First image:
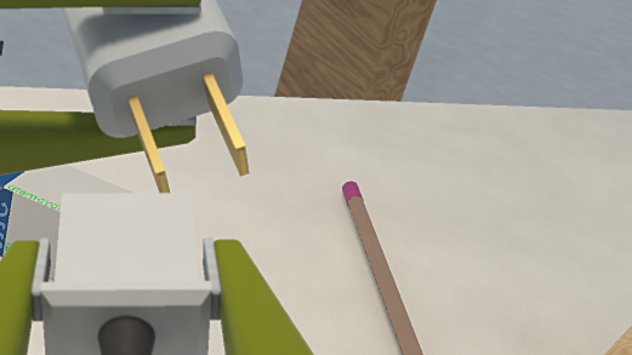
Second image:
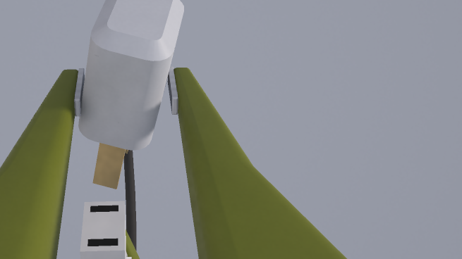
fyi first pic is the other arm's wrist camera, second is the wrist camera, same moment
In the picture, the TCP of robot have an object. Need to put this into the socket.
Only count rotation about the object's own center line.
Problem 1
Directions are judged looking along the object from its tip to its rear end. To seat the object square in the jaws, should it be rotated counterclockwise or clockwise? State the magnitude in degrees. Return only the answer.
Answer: clockwise, 13 degrees
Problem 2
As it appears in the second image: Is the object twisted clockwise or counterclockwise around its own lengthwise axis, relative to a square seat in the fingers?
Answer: clockwise
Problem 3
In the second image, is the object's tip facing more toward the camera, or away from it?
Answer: away
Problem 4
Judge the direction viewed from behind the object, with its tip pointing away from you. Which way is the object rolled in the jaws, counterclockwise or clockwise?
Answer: clockwise
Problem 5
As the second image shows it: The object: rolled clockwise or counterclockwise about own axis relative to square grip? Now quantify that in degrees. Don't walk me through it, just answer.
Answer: clockwise, 13 degrees
